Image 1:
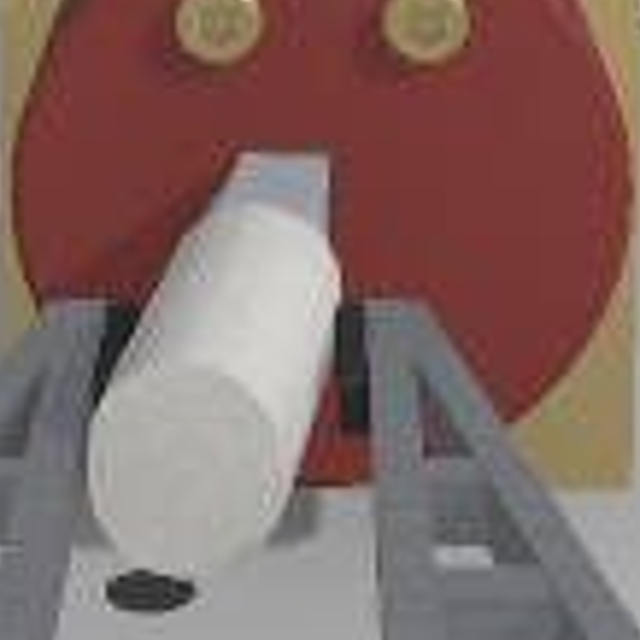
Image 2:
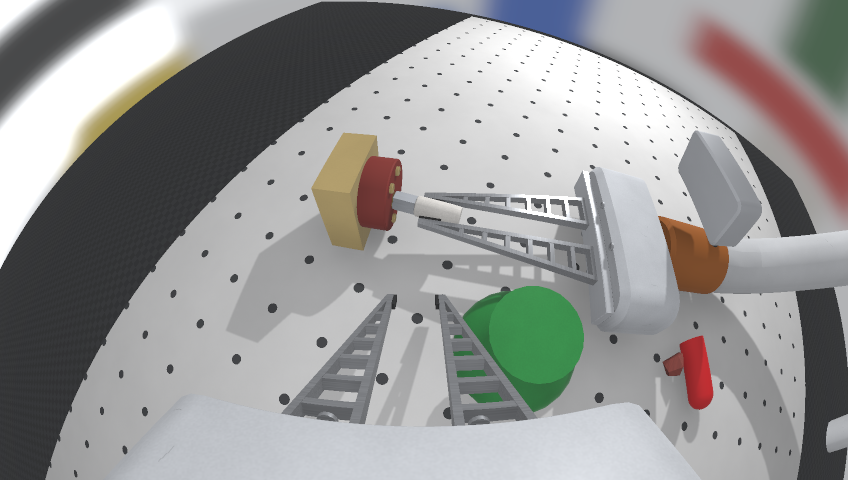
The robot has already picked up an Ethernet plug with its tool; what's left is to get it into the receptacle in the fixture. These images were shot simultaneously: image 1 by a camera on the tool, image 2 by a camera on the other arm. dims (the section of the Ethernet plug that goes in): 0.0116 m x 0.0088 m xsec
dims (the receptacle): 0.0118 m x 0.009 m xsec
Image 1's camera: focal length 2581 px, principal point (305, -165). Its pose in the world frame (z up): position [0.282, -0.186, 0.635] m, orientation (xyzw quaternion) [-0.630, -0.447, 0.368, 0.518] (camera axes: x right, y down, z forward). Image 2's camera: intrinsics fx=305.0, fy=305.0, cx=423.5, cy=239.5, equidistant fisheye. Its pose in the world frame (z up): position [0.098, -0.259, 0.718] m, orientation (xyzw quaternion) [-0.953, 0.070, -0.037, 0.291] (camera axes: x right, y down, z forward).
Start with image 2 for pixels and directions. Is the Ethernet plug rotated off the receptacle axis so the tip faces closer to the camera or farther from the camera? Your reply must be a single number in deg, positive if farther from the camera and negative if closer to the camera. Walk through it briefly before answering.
If it were straight, the Ethernet plug would be seen about 79° from end-on
It's seen about 74° from end-on
Its tail end leans 79 - 74 = 5° closer to the camera, so its tip points farther from the camera
=> 5
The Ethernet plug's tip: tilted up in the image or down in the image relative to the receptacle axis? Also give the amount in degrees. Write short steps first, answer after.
Tip at (394, 200)
30 mm back along its center line: (438, 211)
If it were straight, that would be at (440, 207)
The difference has a component of 4.7 px down in the image
At about 1.55 px/mm, that's 4.7 / 1.55 = 3.0 mm
Its tail end leans asin(3.0 / 30) = 6° that way, so its tip points up in the image
=> 6° up
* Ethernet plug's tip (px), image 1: (286, 226)
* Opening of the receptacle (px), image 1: (287, 222)
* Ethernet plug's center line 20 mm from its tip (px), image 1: (246, 323)
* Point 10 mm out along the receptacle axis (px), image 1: (286, 268)
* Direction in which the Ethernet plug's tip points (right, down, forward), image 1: [0.13, -0.19, 0.97]
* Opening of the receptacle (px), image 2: (393, 199)
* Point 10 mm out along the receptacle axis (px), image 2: (408, 202)
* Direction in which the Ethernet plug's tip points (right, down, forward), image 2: [-0.95, -0.27, 0.15]
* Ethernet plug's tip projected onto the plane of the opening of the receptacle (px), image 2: (393, 199)
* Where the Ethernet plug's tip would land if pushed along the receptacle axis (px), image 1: (286, 222)
